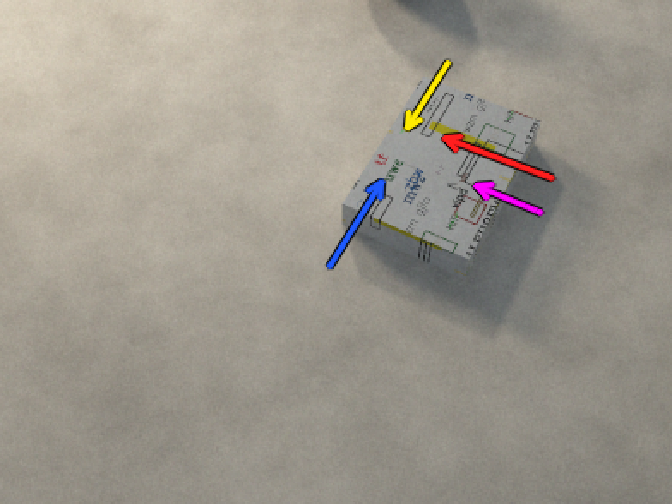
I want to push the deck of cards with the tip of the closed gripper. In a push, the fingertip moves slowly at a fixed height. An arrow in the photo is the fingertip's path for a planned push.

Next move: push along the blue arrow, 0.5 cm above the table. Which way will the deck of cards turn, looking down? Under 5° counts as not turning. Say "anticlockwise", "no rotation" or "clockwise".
clockwise
